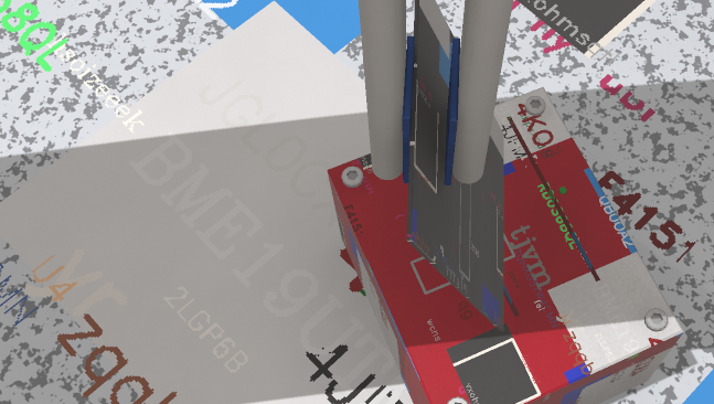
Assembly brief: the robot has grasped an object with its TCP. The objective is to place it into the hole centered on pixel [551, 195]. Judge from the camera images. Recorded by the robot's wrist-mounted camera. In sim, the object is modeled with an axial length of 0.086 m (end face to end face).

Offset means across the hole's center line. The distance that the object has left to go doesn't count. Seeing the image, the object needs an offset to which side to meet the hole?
The right
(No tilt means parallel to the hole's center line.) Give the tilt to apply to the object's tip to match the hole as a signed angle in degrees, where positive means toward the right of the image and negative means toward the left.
-13°
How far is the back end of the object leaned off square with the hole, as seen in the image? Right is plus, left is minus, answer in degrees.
-13°
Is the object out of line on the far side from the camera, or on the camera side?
On the camera side, 15.3 mm.
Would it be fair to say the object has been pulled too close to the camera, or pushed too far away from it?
pulled
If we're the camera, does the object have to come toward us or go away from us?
away from us
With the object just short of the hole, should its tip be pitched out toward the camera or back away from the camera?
Out toward the camera
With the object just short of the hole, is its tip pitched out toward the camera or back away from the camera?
Back away from the camera
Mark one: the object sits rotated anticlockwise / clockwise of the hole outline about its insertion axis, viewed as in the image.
clockwise
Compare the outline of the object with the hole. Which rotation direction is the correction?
Counterclockwise
